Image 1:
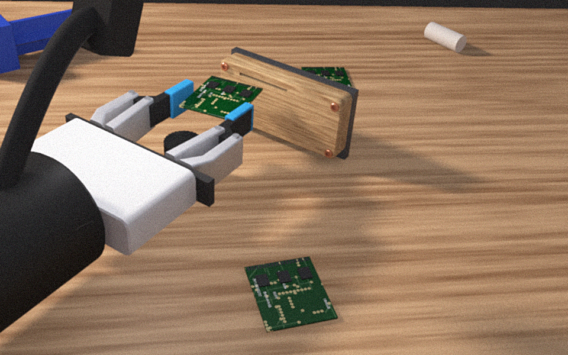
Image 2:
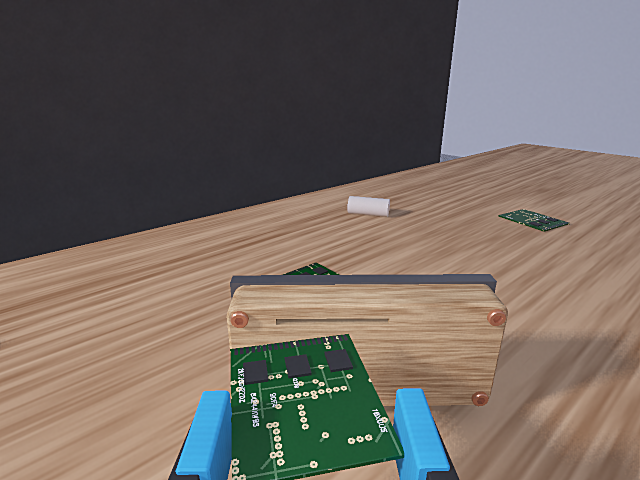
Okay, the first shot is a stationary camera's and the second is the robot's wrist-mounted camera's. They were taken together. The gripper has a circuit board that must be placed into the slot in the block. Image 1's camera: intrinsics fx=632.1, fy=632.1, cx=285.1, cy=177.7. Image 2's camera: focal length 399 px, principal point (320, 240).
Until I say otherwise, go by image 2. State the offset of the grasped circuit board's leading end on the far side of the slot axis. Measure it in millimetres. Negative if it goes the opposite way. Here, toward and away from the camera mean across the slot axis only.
1
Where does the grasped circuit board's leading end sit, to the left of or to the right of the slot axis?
Left
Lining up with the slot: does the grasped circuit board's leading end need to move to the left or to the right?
Right
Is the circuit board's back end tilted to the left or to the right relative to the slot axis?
Right
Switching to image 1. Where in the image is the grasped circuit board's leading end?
(237, 82)
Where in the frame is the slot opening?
(262, 82)
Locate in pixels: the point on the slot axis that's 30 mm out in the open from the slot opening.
(240, 97)
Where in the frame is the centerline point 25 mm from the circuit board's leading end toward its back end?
(223, 96)
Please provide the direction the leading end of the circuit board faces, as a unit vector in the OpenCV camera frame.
[0.36, -0.53, 0.77]
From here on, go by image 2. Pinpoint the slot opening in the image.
(332, 321)
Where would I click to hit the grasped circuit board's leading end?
(291, 342)
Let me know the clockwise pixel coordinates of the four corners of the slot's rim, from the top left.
(275, 319), (389, 318), (389, 324), (276, 325)
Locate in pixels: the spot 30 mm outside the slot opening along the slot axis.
(337, 373)
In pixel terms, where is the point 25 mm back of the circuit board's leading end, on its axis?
(302, 390)
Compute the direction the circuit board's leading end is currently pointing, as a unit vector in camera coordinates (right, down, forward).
[-0.21, -0.37, 0.90]
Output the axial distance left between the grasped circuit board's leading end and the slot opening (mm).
12
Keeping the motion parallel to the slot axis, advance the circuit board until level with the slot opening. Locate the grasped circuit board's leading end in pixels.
(292, 323)
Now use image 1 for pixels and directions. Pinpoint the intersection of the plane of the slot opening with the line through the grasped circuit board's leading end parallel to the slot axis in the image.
(246, 76)
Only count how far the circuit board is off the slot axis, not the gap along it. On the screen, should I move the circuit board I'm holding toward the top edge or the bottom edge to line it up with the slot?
bottom
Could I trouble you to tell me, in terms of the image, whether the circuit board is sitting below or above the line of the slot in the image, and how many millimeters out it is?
Above, 11 mm
